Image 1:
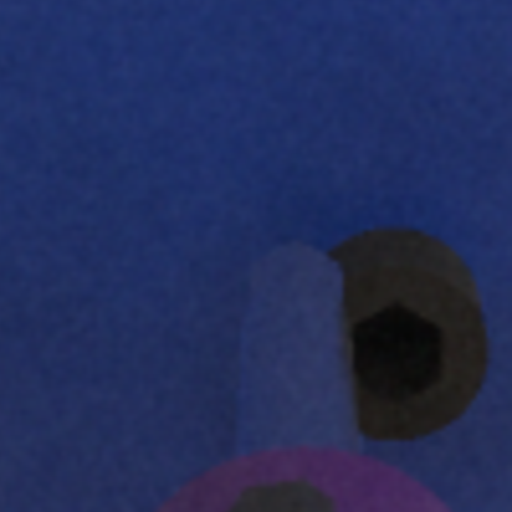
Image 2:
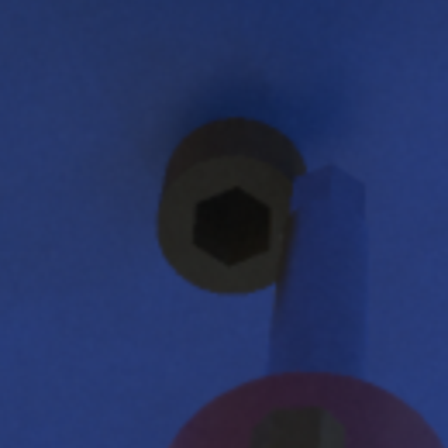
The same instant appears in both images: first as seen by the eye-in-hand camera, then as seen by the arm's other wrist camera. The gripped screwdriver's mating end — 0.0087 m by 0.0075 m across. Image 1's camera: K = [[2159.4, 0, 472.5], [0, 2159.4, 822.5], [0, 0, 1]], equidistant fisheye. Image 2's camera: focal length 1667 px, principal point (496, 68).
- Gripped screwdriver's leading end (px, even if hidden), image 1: (295, 286)
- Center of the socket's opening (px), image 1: (394, 354)
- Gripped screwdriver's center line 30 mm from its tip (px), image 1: (298, 432)
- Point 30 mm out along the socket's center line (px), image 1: (406, 495)
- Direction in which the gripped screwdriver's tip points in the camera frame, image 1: [-0.08, -0.57, 0.82]
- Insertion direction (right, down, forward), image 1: [-0.06, -0.53, 0.84]
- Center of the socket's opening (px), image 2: (233, 226)
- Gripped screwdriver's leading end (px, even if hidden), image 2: (328, 198)
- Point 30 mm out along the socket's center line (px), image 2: (220, 368)
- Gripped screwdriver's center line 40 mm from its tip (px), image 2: (314, 390)
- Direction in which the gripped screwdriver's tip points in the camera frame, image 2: [-0.07, -0.32, 0.94]
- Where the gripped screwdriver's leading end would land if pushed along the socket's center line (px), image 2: (328, 197)
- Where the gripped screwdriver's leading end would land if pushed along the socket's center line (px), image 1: (295, 285)
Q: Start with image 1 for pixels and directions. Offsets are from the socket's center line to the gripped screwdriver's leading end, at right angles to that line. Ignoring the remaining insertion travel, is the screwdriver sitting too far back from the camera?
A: No.
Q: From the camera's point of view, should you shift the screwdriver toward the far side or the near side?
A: The far side
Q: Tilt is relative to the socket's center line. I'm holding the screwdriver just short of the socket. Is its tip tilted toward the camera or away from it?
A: Toward the camera.
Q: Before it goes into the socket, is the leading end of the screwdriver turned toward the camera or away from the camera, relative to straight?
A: toward
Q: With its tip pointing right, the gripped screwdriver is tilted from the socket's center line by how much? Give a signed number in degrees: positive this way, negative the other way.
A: -1
